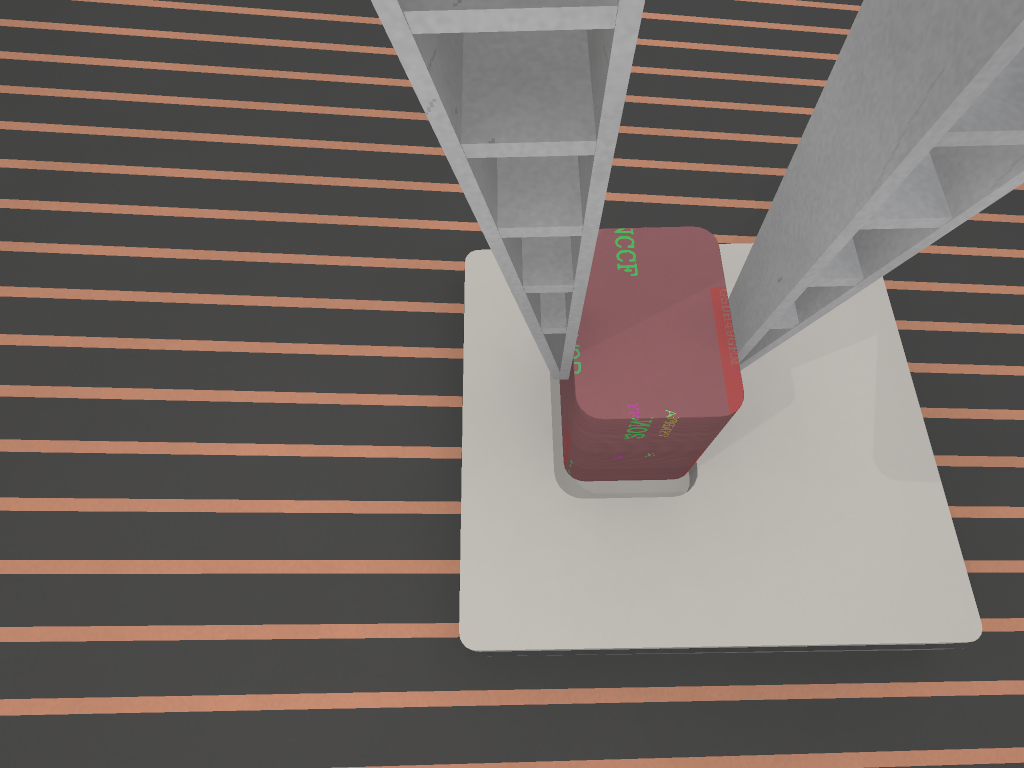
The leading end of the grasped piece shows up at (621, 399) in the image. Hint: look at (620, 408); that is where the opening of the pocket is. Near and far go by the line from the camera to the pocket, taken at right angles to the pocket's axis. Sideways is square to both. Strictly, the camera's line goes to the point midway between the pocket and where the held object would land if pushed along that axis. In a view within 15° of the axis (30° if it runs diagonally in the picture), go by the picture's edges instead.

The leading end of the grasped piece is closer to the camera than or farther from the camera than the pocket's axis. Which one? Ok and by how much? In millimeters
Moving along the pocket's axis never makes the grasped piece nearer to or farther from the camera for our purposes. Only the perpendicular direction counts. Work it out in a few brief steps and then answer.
Leading end at (621, 399), pocket at (620, 408)
Gap along the axis ≈ 1.1 mm
Pushed straight in, it lands at (620, 401)
Its miss has a component of 6.7 px farther from the camera
Scale that way ≈ 4.14 px/mm
Offset = 6.7 / 4.14 = 1.6 mm
=> 1.6 mm farther
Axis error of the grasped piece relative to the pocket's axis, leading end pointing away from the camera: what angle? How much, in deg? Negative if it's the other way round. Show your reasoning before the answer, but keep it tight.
If it were straight, the grasped piece would be seen about 24° from end-on
It's seen about 24° from end-on
Its tail end leans 24 - 24 = 0°
=> 0
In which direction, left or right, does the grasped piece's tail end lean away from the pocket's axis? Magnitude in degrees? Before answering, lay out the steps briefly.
Leading end at (621, 399)
30 mm back along its center line: (643, 336)
If it were straight, that would be at (644, 336)
The difference has a component of 0.2 px left
At about 5.67 px/mm, that's 0.2 / 5.67 = 0.0 mm
Its tail end leans asin(0.0 / 30) = 0° that way
=> 0°
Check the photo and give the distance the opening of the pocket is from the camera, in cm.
14.7 cm
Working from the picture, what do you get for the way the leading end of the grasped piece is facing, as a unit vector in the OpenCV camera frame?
[0.02, 0.40, 0.92]
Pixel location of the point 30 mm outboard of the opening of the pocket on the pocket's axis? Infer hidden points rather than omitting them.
(642, 347)
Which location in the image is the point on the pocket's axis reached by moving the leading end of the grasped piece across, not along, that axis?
(620, 406)
